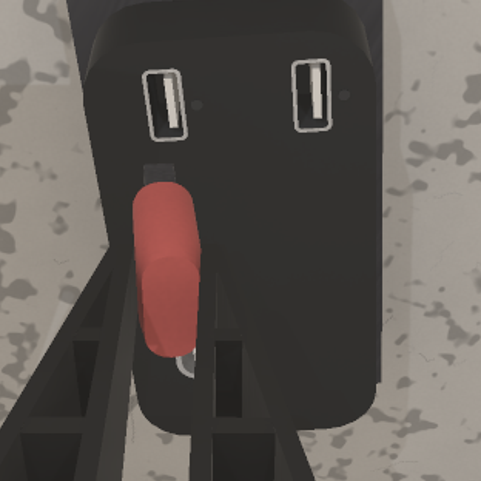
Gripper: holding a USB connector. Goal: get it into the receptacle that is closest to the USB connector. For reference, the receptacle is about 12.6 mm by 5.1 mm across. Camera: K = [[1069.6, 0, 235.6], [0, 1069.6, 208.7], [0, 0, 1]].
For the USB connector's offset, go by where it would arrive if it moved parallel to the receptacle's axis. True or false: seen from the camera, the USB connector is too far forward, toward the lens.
False

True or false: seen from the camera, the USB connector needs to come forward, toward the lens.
True

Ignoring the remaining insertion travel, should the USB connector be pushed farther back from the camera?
No.

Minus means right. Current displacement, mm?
-0.7 mm

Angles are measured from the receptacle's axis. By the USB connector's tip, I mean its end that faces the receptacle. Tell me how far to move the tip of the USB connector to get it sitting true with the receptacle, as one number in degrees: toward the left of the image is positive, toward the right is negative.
-5°

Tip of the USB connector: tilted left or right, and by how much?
Left by 5°

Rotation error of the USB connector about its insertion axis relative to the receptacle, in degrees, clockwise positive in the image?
+4

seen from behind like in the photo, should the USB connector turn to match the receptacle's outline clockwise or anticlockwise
anticlockwise

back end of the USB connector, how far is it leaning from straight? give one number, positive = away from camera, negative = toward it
-9°

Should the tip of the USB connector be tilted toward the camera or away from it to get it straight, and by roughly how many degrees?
Toward the camera, 9°
